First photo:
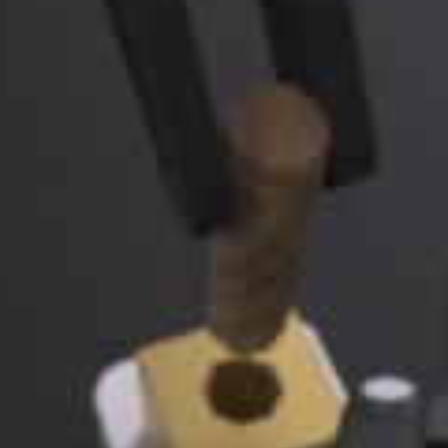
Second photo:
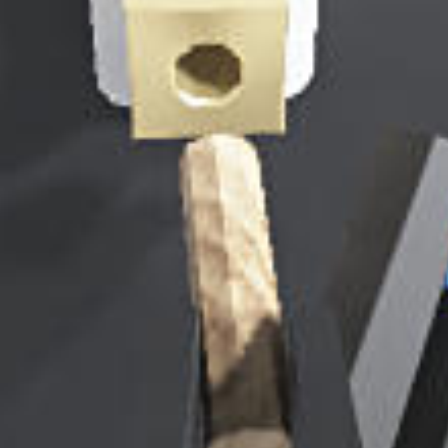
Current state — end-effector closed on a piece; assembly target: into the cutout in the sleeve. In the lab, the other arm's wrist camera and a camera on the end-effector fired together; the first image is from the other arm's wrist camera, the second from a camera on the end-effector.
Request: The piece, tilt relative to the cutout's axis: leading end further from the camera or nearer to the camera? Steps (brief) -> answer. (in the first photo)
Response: If it were straight, the piece would be seen about 37° from end-on
It's seen about 27° from end-on
Its rear end leans 37 - 27 = 10° nearer to the camera, so its leading end points further from the camera
Final answer: further
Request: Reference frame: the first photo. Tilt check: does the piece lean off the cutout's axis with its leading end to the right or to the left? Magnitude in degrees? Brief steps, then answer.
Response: Leading end at [246, 319]
30 mm back along its center line: [266, 197]
If it were straight, that would be at [244, 159]
The difference has a component of 20.9 px to the right
At about 8.87 px/mm, that's 20.9 / 8.87 = 2.4 mm
Its rear end leans asin(2.4 / 30) = 5° that way, so its leading end points to the left
Final answer: 5° left
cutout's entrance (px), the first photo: [242, 389]
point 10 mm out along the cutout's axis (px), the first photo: [242, 347]
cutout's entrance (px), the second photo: [208, 75]
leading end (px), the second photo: [217, 156]
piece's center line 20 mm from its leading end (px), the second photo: [231, 274]
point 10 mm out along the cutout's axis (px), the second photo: [213, 114]
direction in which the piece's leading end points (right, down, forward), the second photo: [-0.10, -0.75, 0.66]
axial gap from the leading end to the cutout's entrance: 18.1 mm
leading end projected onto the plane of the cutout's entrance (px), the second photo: [208, 82]
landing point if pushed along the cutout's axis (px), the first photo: [246, 397]
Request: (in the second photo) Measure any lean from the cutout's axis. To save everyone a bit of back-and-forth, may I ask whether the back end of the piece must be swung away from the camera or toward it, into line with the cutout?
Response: Toward
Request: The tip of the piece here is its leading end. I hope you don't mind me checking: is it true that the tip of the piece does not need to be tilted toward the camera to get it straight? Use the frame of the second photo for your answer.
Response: Yes
